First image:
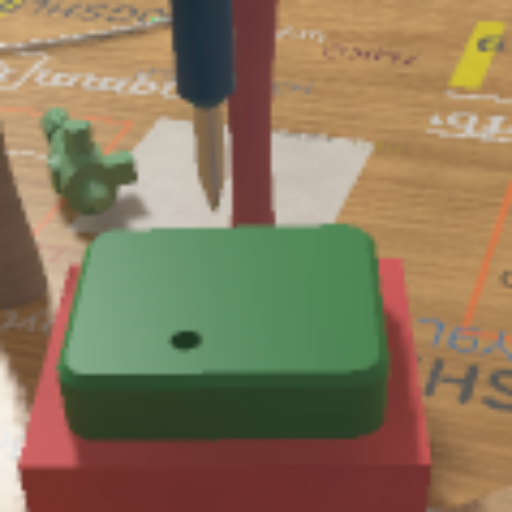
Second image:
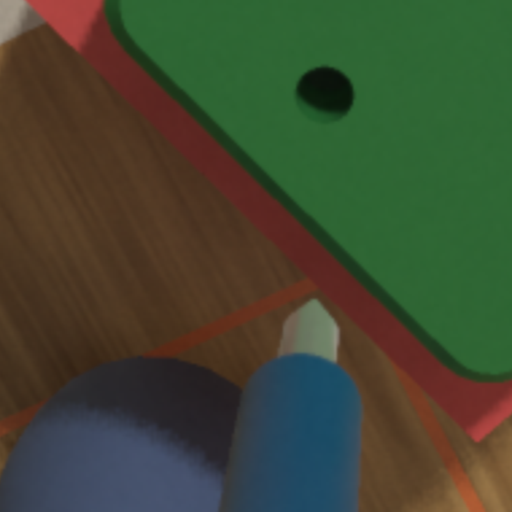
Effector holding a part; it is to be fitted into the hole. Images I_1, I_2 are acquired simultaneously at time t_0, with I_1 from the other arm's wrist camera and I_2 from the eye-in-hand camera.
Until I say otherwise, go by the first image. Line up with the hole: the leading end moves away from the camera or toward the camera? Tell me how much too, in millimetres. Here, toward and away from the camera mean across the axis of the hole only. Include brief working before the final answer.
The first image: leading end at [214, 212], hole at [186, 340]
The second image: leading end at [314, 302], hole at [324, 95]
Let g be the gap along the axis, d the offset away from the first image's camera, and s the offset to the right in the first image
s ≈ 6.3 mm
In the first image it looks 19.5 mm out along the axis: 0.81 g + 0.59 d - 0.01 s = 19.5
In the second image it looks 17.0 mm out along the axis: 0.26 g - 0.8 d + 0.54 s = 17.0
Solving: g = 29.5 mm, d = -7.4 mm
Final answer: away, 7.4 mm

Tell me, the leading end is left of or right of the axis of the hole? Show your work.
Leading end at [214, 212], hole at [186, 340]
Gap along the axis ≈ 29.5 mm
Pushed straight in, it lands at [223, 362]
Its miss has a component of 35.6 px right
Scale that way ≈ 5.64 px/mm
Offset = 35.6 / 5.64 = 6.3 mm
Final answer: right
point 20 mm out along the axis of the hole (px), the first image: [177, 243]
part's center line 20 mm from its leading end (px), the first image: [206, 90]
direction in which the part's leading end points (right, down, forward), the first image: [0.07, 0.73, 0.68]
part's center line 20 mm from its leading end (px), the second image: [301, 408]
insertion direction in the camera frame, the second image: [0.00, -0.25, 0.97]
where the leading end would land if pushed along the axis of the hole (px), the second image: [324, 190]
